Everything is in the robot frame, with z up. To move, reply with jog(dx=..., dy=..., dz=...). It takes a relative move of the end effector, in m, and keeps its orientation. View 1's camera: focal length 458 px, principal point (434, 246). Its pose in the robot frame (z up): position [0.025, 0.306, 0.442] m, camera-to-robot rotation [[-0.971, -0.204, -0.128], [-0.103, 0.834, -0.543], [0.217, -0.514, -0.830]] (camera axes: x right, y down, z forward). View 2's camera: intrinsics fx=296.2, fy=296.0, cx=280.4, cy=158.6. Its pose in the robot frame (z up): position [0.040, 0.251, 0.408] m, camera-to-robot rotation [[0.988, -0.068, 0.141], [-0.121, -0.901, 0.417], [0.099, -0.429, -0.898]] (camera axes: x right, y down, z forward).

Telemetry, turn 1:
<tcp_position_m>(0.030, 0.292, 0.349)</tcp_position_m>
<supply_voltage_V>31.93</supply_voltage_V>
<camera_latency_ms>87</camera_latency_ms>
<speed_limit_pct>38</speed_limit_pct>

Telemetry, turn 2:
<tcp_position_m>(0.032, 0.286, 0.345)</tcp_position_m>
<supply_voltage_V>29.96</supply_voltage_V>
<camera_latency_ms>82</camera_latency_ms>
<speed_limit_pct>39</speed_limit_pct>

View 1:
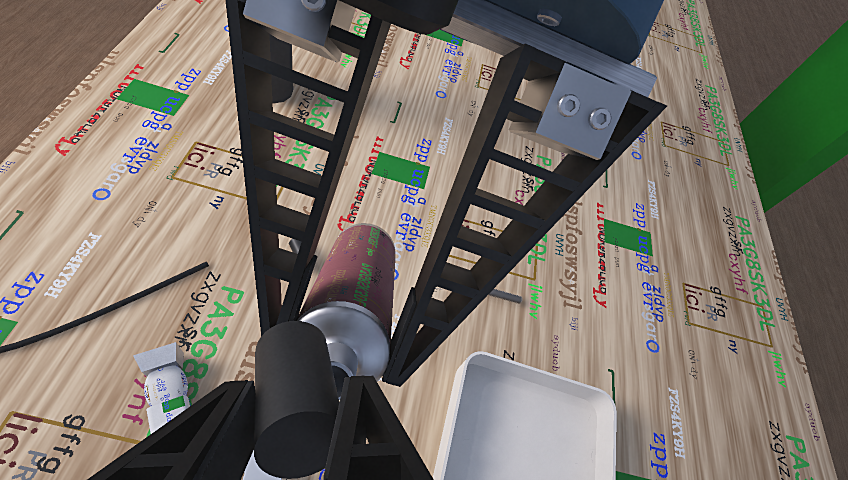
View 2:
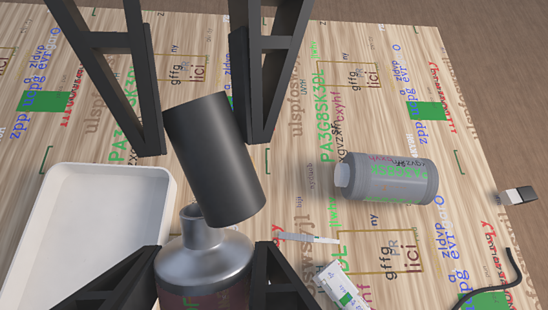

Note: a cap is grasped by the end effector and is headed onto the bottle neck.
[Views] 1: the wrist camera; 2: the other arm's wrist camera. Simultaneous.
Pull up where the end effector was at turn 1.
(0.030, 0.292, 0.349)

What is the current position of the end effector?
(0.032, 0.286, 0.345)

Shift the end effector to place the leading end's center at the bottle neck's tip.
jog(dx=-0.010, dy=0.004, dz=-0.008)
